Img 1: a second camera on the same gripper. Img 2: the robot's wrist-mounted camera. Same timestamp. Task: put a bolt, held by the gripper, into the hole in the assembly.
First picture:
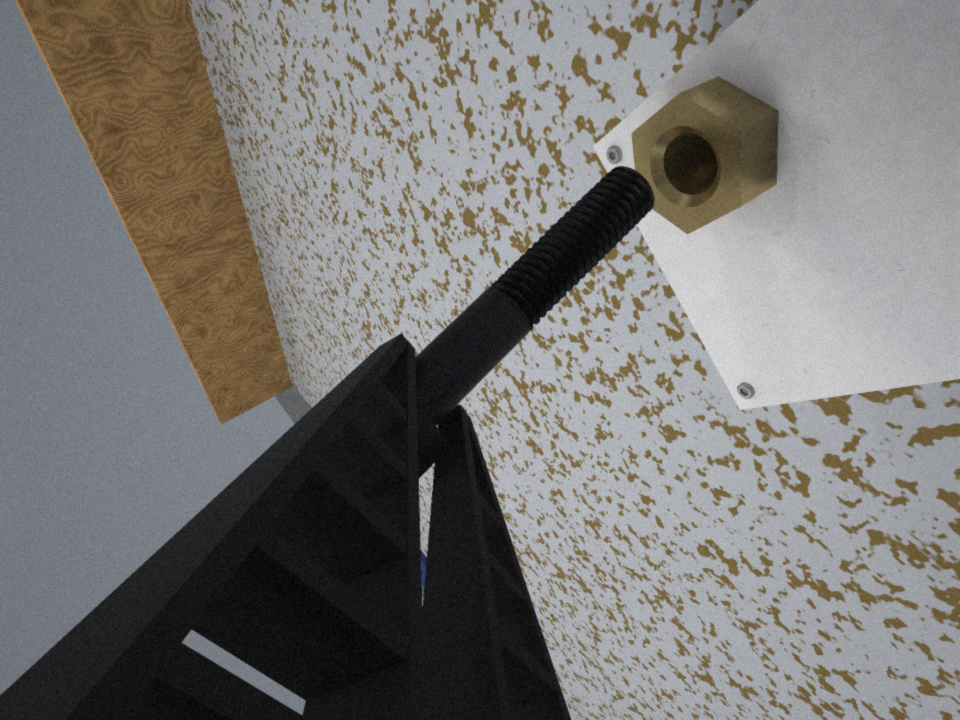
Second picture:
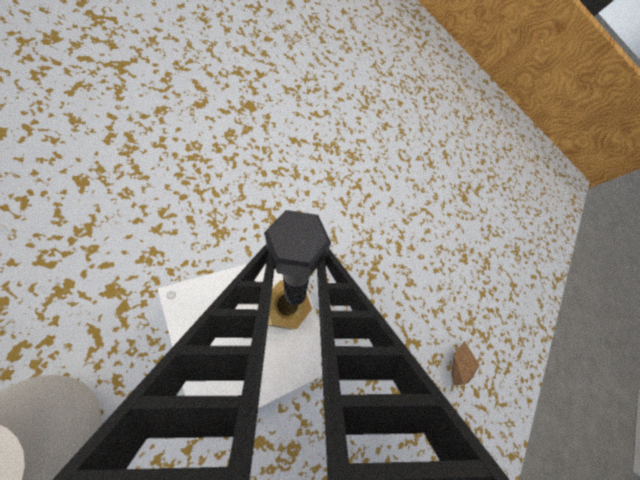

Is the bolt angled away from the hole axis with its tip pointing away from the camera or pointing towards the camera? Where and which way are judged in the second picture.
away
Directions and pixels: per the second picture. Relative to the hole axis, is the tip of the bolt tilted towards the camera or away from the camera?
away
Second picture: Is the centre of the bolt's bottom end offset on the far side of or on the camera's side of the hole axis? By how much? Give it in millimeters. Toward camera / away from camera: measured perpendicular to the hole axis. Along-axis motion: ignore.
1.6 mm to the far side
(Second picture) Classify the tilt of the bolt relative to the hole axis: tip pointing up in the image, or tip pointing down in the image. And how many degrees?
12° down
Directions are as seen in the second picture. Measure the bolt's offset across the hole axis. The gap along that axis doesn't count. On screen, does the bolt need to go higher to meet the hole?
No
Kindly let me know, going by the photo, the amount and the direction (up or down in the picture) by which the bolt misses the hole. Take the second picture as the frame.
Up, 3.4 mm
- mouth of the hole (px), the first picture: (683, 167)
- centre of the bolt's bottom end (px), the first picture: (631, 189)
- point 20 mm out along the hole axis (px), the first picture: (621, 200)
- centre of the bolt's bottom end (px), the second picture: (295, 294)
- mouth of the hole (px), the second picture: (288, 304)
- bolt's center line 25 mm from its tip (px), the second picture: (296, 281)
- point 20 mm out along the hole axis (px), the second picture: (299, 300)
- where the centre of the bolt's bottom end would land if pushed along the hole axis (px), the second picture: (289, 297)
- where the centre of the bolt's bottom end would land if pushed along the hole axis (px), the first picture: (668, 169)
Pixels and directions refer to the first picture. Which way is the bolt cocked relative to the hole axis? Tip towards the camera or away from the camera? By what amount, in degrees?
11° towards
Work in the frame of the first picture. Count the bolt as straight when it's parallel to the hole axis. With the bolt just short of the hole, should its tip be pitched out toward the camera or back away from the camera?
Back away from the camera
